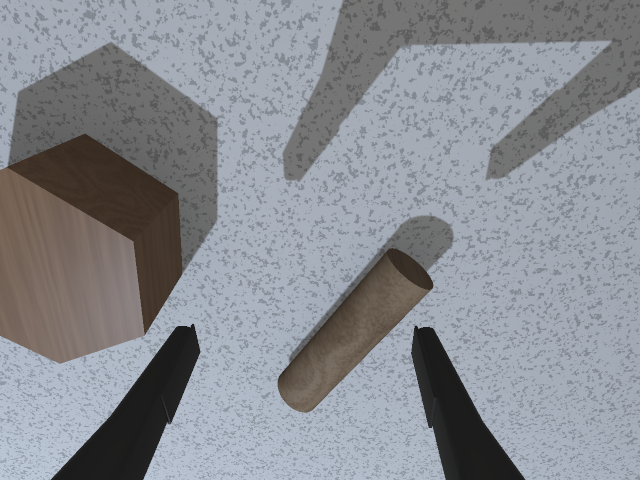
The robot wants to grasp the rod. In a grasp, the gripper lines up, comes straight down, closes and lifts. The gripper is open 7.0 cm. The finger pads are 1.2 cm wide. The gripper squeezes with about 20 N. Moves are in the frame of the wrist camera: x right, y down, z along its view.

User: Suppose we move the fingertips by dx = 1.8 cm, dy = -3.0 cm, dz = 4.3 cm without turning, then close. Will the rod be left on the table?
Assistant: Yes

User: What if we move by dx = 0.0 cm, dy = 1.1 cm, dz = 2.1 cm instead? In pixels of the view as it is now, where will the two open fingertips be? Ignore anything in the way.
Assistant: (214, 352) and (399, 353)

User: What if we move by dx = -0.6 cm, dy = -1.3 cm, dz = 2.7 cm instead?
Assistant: (204, 288) and (381, 288)

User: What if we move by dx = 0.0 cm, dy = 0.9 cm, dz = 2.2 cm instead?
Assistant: (215, 346) and (398, 348)

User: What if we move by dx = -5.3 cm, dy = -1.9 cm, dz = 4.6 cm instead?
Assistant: (111, 268) and (266, 268)

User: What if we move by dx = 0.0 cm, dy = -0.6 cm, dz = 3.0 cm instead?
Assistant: (220, 305) and (394, 305)

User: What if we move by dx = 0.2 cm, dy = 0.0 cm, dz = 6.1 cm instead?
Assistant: (241, 306) and (386, 306)
